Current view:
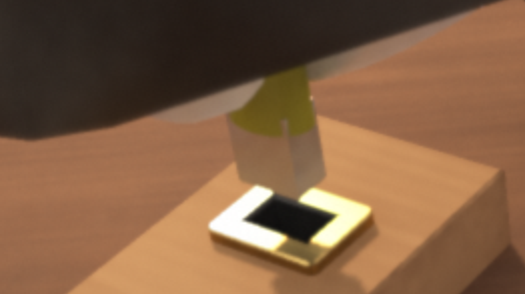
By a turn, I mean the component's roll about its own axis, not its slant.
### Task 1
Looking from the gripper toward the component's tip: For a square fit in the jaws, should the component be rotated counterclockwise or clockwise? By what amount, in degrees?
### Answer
Clockwise, 32 degrees

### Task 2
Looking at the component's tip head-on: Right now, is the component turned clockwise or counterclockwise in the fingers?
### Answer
Clockwise

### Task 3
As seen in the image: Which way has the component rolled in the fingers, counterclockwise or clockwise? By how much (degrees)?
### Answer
Counterclockwise, 32 degrees

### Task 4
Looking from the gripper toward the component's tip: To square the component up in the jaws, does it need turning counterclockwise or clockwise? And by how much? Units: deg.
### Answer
Clockwise, 32 degrees
